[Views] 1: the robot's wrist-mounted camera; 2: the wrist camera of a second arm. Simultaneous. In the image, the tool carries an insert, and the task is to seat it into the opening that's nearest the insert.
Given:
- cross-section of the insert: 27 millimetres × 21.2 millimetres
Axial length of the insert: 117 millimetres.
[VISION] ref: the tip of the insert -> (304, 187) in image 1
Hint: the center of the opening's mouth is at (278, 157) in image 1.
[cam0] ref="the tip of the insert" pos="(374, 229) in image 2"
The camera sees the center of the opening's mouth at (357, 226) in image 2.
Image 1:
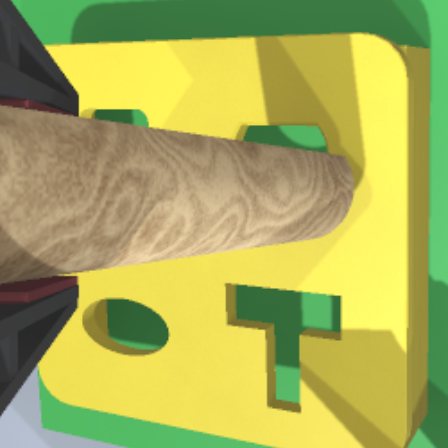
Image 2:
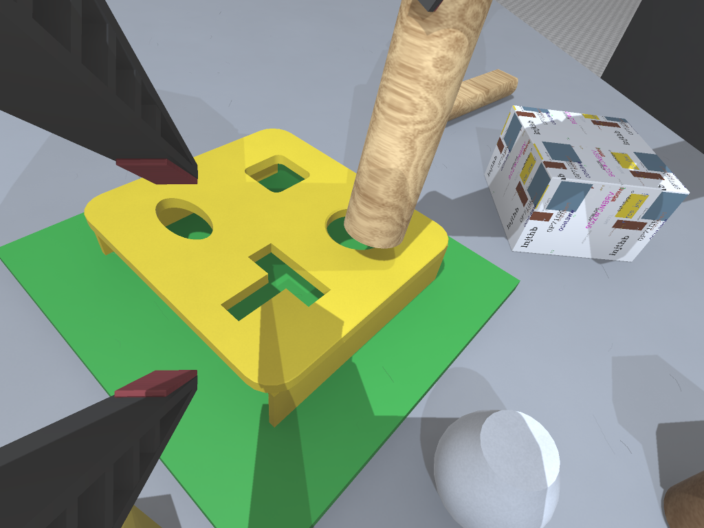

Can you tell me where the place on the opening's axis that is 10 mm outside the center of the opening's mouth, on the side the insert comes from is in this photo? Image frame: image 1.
(261, 161)

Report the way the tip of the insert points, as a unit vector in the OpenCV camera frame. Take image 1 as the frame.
[0.38, 0.02, 0.92]

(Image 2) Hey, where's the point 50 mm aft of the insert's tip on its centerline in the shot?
(408, 119)

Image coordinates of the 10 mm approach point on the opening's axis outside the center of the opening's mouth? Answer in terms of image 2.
(360, 210)

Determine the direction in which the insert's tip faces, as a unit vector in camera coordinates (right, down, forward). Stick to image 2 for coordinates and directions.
[-0.22, 0.76, 0.61]

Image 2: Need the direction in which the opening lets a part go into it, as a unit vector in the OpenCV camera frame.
[-0.12, 0.69, 0.72]

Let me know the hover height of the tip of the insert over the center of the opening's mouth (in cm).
1.10 cm

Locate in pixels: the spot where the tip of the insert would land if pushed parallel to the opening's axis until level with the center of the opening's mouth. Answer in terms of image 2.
(370, 247)

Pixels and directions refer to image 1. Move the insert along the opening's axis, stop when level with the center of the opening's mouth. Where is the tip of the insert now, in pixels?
(321, 181)

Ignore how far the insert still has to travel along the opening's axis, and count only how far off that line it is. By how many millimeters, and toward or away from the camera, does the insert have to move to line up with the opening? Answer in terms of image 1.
10.6 mm away from the camera.

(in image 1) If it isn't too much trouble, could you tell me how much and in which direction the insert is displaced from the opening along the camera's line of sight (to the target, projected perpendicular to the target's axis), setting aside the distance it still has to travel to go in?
10.6 mm toward the camera

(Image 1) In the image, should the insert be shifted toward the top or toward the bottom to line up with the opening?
Toward the top

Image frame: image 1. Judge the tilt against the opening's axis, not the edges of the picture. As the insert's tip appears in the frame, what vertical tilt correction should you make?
Tip tilted up

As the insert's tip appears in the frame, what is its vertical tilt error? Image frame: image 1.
Tip tilted down

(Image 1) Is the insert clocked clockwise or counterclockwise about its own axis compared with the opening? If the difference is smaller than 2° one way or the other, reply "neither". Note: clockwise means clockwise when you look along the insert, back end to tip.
counterclockwise

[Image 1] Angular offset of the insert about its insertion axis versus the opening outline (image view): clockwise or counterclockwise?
counterclockwise

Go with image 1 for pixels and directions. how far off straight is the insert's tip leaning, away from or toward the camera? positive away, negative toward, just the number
+2.6°
